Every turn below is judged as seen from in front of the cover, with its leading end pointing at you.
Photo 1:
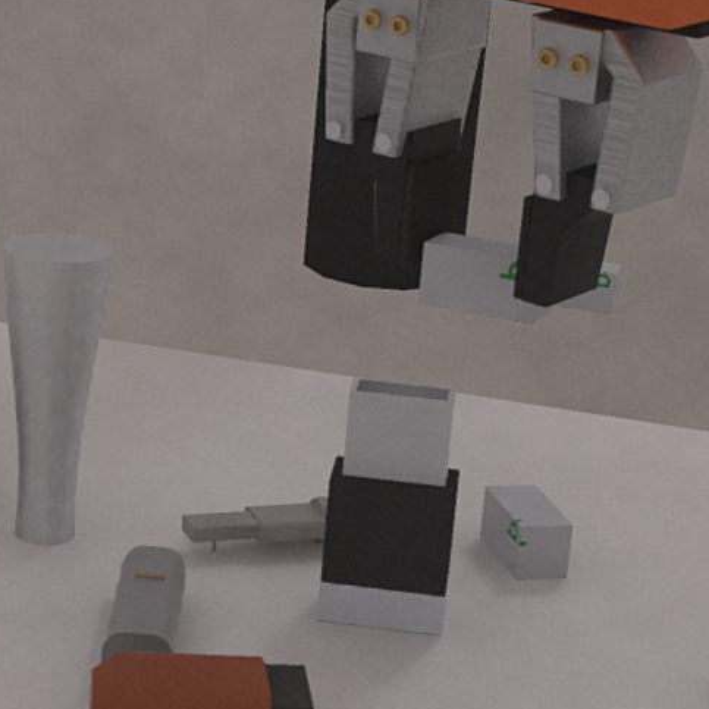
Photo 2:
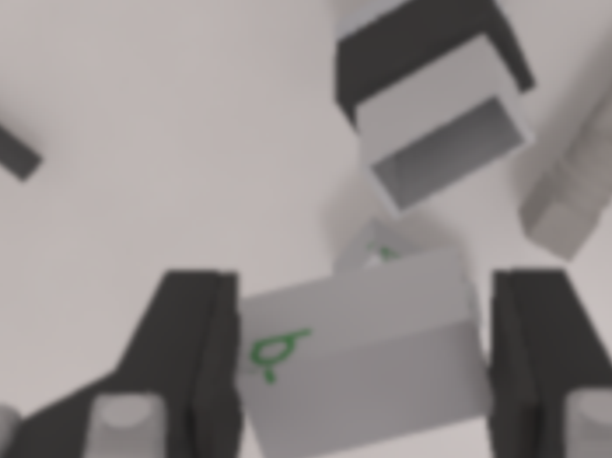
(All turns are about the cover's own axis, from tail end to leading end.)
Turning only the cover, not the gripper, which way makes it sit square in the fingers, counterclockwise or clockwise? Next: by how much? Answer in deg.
Counterclockwise, 14°
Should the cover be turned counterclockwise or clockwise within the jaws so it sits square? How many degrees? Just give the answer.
Counterclockwise, 14°
